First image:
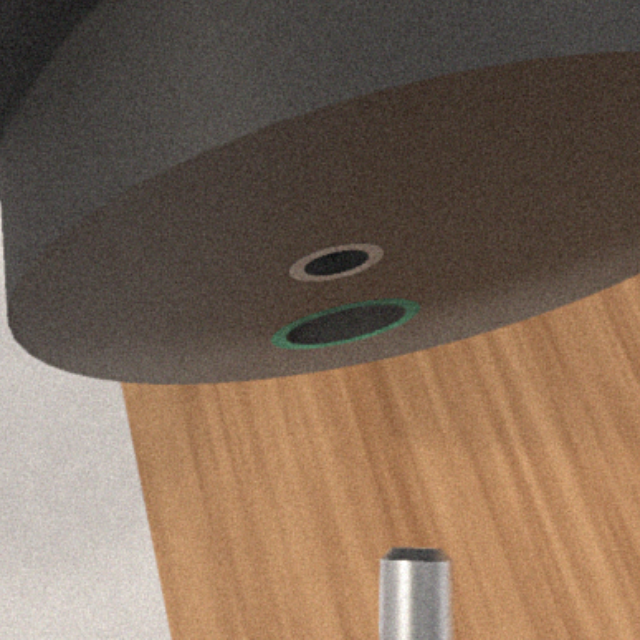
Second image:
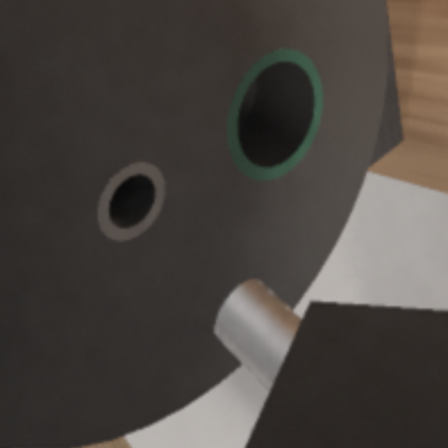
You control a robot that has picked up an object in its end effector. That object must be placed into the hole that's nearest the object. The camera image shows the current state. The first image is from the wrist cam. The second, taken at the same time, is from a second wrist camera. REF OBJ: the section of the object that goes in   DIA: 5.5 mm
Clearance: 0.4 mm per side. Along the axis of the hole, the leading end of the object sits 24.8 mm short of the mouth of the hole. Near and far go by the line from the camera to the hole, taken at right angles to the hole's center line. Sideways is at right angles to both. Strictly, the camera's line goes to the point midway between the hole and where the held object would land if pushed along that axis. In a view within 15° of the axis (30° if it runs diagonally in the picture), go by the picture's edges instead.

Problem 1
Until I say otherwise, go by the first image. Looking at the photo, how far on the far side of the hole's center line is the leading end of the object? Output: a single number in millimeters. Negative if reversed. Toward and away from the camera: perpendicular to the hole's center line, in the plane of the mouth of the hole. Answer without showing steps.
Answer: -4.1

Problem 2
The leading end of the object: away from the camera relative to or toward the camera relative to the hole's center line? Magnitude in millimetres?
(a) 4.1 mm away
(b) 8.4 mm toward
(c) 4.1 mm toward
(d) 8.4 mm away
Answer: c
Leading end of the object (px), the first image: (416, 547)
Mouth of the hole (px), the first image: (336, 262)
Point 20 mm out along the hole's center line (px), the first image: (388, 486)
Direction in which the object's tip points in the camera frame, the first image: [0.02, -0.93, 0.36]
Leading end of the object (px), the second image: (234, 302)
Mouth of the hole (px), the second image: (132, 201)
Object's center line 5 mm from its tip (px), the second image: (271, 339)
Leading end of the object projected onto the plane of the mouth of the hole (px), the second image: (99, 212)
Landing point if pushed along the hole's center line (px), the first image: (344, 245)

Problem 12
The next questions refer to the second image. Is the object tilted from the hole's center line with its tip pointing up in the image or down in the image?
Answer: Up

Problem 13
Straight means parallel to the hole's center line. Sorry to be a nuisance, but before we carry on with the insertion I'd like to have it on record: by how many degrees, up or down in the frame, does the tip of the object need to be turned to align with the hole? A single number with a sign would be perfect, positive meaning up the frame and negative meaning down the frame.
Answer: -9°
